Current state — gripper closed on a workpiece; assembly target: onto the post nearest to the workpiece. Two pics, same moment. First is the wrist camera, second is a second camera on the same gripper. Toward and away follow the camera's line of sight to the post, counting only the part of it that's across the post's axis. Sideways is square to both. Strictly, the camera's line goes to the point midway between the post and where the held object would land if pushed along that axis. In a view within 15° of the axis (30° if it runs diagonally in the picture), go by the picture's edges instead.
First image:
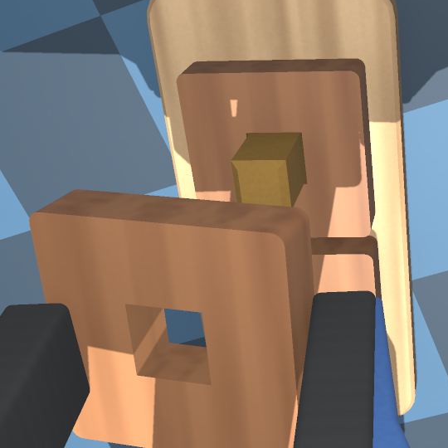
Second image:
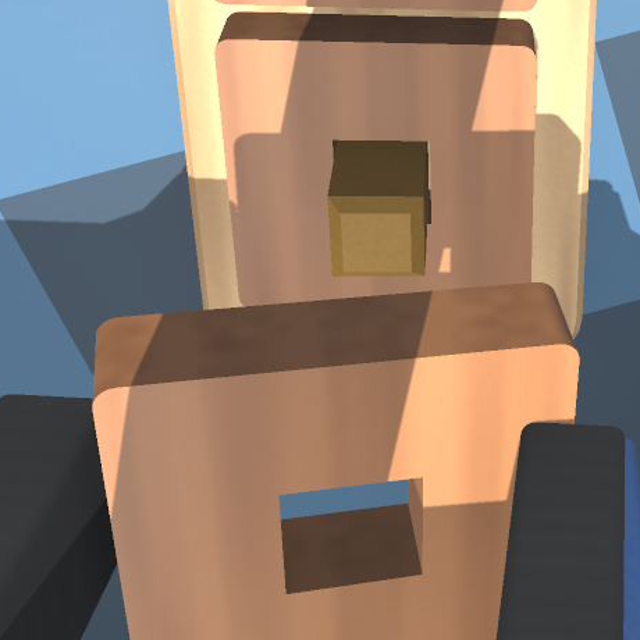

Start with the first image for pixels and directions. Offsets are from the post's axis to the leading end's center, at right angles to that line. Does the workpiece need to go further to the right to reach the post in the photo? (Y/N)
N

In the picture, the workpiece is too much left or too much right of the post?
Too much right

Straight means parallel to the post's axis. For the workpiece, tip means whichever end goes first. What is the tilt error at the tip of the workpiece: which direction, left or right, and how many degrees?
Right, 10°

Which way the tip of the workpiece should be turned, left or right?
It should be turned to the left.

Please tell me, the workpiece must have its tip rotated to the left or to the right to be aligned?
To the left.
